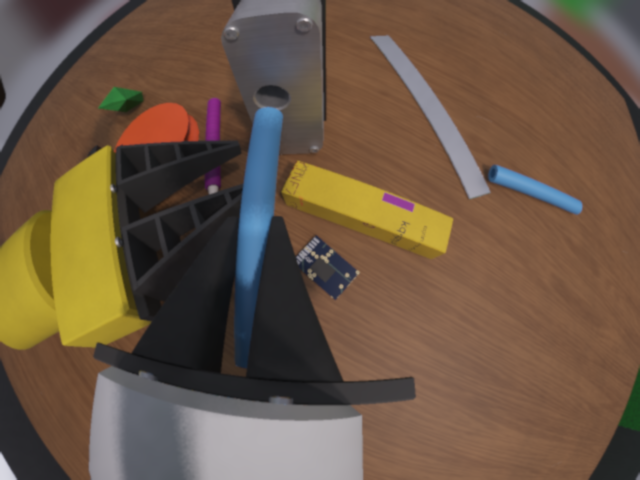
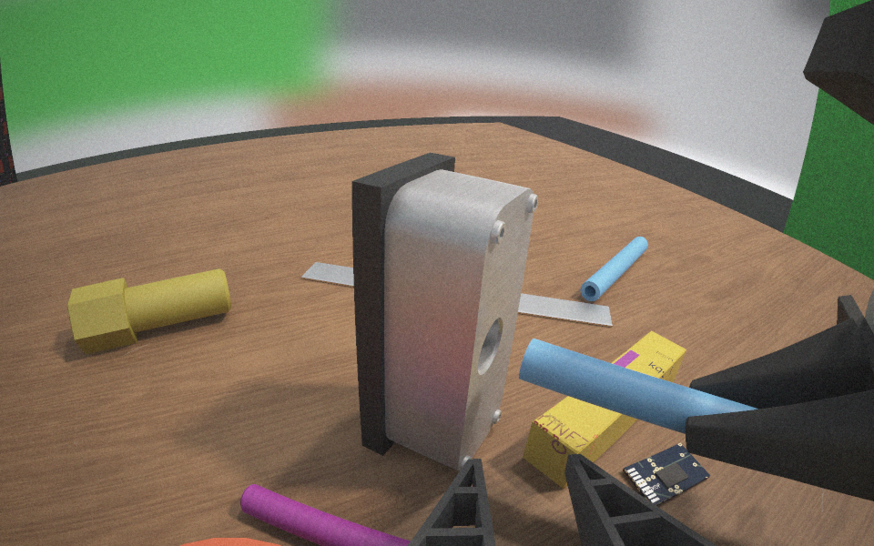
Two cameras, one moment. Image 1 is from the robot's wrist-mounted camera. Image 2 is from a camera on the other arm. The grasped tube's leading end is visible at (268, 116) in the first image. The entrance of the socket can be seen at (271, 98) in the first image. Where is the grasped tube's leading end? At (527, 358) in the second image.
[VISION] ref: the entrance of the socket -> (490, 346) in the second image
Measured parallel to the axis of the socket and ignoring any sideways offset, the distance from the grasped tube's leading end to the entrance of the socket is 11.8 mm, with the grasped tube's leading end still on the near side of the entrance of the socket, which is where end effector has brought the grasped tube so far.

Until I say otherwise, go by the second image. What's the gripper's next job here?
It's lined up and straight, so slide it straight in.
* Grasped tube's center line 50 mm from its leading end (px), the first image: (256, 220)
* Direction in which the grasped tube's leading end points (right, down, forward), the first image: [0.00, -0.97, 0.25]
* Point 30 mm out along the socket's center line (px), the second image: (584, 378)
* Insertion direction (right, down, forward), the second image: [-0.87, -0.27, 0.40]
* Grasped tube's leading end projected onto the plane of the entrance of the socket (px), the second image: (490, 346)
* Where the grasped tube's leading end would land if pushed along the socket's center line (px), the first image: (271, 98)
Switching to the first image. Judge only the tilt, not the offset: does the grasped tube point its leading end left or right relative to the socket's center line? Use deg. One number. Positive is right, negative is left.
0
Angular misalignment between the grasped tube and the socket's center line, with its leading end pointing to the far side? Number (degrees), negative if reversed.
0
